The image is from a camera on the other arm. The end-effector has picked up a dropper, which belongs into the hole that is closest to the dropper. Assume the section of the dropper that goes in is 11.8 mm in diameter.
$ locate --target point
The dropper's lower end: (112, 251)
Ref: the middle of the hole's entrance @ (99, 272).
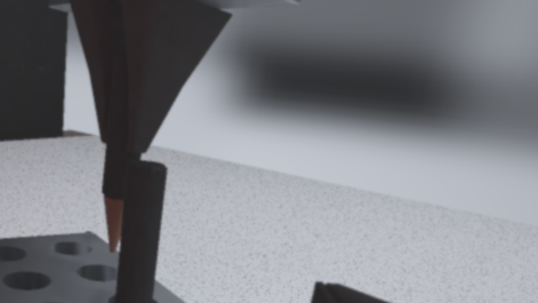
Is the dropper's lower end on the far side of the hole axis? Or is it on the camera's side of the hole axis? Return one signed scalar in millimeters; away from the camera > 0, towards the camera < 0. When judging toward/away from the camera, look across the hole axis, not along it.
0.2
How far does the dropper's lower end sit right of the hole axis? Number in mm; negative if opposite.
4.6
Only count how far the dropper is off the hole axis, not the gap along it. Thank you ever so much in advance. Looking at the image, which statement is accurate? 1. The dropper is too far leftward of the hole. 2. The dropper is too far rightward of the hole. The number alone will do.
2
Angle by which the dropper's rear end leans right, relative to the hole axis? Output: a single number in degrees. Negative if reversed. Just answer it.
2
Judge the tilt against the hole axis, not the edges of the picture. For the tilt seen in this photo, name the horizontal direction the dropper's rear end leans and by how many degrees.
Right, 2°
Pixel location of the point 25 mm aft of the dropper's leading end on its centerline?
(119, 190)
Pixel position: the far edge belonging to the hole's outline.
(100, 264)
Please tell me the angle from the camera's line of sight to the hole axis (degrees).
68
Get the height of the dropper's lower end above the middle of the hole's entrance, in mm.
9.2
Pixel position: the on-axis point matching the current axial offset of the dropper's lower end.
(100, 251)
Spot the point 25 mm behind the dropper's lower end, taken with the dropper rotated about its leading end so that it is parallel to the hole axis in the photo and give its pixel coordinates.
(117, 189)
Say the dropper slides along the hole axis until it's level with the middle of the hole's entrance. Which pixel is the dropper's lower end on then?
(110, 273)
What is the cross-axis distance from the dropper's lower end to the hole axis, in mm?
4.6
